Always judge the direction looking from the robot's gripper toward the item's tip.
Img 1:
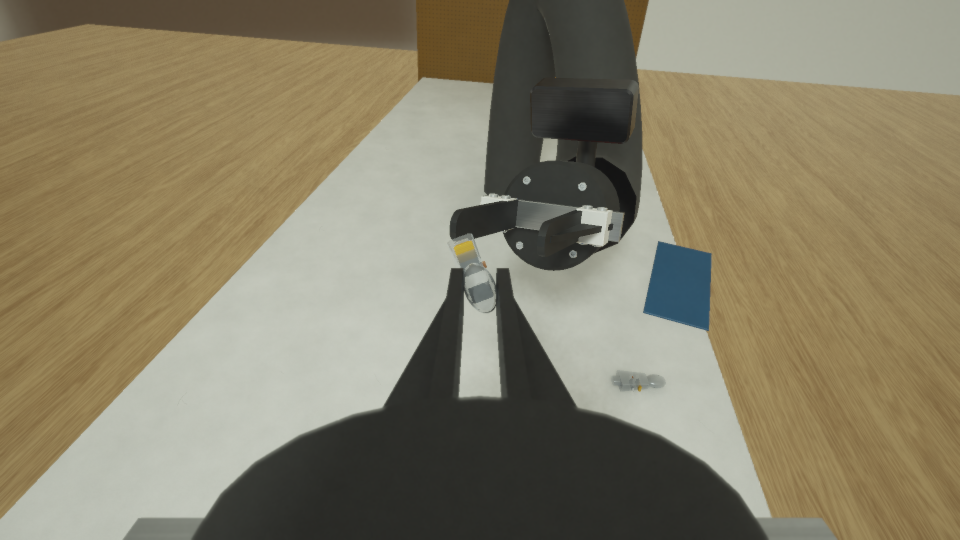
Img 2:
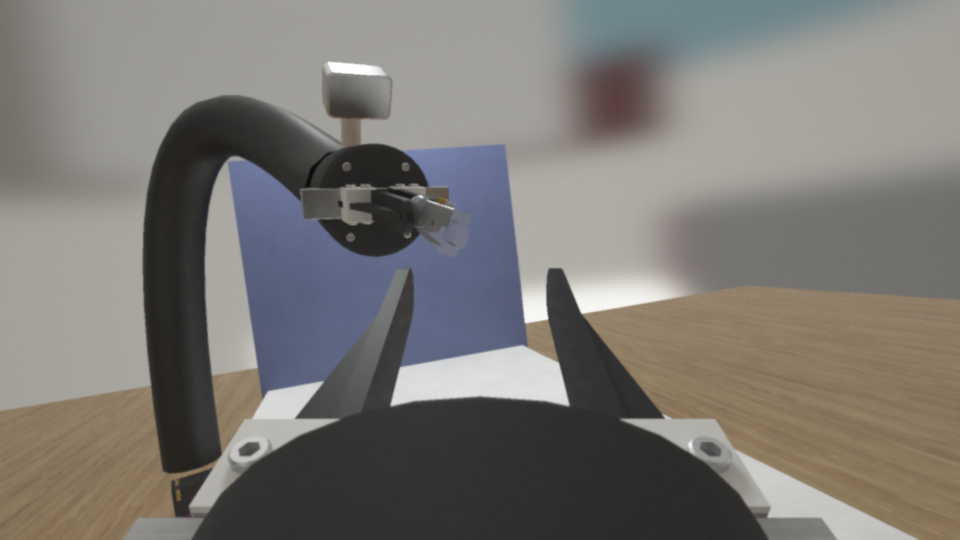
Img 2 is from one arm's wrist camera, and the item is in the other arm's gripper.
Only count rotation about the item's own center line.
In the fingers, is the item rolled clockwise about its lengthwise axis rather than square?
No

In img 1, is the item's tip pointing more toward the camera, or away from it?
Away

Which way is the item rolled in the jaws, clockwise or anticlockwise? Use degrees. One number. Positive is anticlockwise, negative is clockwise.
19
